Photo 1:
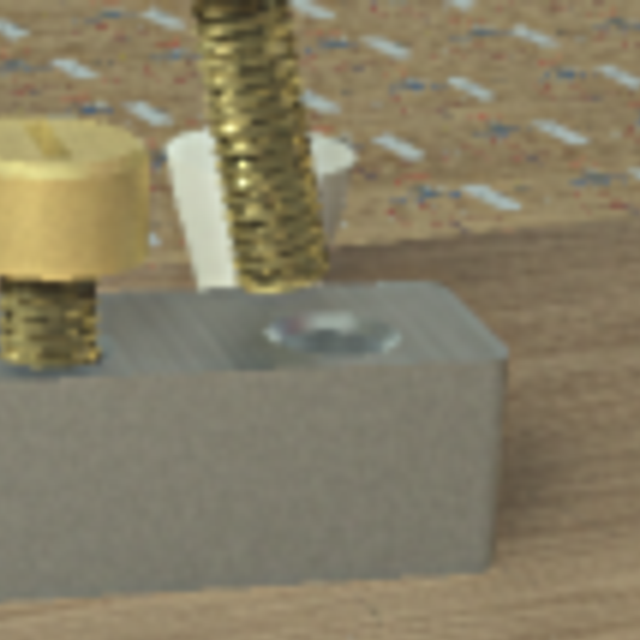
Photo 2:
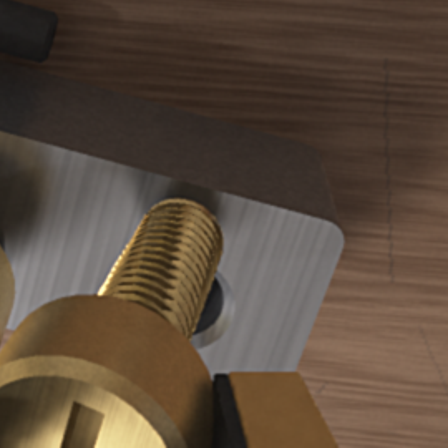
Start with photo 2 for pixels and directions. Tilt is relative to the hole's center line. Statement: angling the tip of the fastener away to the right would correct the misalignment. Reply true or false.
false

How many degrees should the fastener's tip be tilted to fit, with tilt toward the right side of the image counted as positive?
-11°

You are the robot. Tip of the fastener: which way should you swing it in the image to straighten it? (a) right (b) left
b

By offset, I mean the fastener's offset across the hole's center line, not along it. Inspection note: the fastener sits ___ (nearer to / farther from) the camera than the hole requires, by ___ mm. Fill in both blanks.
Nearer to, 17.2 mm

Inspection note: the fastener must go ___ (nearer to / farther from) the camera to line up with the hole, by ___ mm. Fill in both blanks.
Farther from, 17.2 mm

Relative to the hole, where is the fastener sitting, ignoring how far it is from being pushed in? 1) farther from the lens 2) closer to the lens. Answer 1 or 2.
2

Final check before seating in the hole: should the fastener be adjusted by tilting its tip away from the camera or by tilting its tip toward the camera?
It should be adjusted by tilting its tip 2° toward the camera.

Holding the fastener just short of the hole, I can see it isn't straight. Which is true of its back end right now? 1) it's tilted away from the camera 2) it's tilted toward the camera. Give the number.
2

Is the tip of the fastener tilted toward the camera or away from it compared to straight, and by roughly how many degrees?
Away from the camera, 2°
